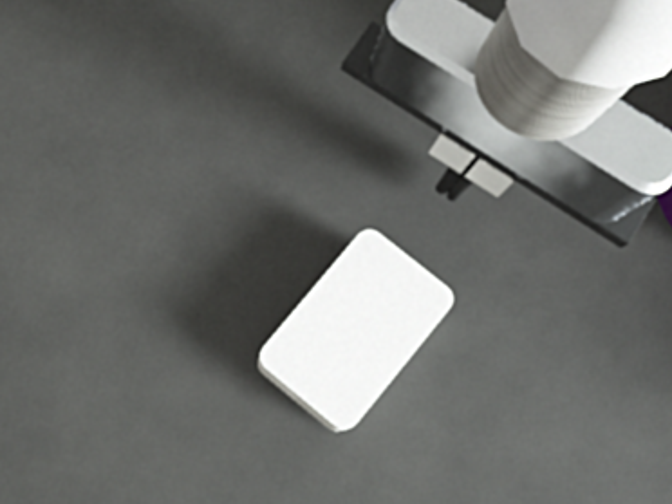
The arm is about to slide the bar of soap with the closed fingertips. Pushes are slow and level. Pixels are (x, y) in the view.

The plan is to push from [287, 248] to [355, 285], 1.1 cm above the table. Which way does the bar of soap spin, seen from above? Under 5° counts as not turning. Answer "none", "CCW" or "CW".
CW

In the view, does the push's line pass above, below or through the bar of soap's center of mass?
Above it

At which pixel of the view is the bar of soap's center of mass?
[352, 331]

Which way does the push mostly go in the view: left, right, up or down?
right
